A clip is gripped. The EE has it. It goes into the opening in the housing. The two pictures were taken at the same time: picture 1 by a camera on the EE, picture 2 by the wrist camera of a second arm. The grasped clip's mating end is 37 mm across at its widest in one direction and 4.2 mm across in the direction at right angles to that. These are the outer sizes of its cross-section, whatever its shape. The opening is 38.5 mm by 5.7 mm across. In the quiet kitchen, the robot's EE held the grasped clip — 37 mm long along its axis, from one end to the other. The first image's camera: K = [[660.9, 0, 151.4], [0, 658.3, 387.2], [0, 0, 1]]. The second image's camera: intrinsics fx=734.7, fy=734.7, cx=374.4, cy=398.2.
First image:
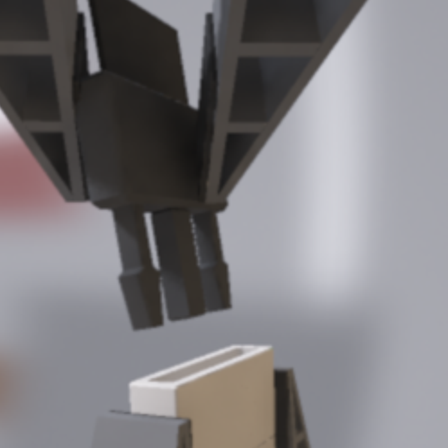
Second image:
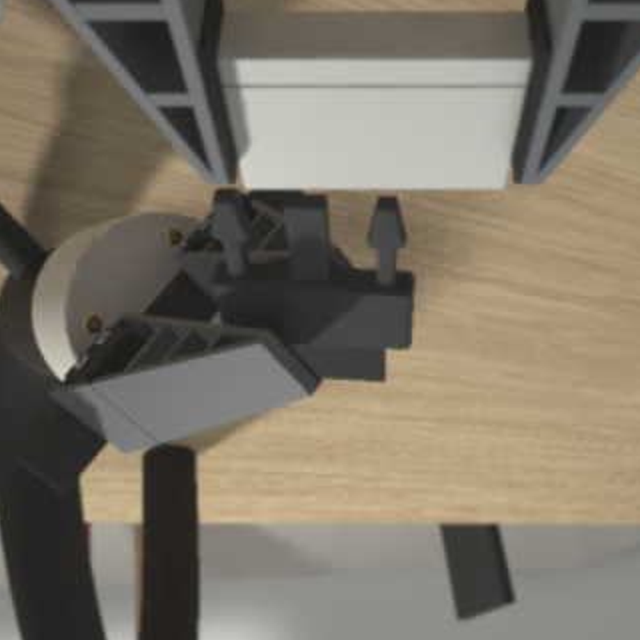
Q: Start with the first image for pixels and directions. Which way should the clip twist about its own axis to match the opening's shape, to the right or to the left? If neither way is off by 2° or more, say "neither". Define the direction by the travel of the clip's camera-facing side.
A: left
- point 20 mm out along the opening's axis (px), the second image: (374, 245)
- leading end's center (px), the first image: (188, 318)
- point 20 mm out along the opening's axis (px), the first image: (205, 259)
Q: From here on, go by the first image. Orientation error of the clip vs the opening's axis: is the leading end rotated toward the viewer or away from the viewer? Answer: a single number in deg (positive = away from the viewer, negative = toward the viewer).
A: -4
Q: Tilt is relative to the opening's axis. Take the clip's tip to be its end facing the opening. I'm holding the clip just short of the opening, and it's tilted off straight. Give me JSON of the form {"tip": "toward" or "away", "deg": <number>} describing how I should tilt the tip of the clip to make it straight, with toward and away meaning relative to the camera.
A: {"tip": "away", "deg": 4}
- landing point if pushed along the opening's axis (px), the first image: (190, 375)
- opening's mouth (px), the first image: (209, 362)
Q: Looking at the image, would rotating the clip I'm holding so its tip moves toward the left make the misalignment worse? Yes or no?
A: No
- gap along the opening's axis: 10.3 mm
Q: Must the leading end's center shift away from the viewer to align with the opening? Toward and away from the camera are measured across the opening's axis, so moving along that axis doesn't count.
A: yes
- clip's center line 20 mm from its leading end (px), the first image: (168, 203)
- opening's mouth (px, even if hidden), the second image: (374, 167)
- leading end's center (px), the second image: (305, 199)
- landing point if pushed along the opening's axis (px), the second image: (299, 156)
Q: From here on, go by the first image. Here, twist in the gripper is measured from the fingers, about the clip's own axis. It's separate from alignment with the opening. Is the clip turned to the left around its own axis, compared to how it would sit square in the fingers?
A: yes
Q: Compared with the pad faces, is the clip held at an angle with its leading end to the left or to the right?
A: right
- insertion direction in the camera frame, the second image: [0.00, -0.46, -0.89]
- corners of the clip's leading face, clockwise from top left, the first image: (131, 331), (213, 311), (233, 308), (154, 327)
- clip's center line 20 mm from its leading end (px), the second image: (313, 279)
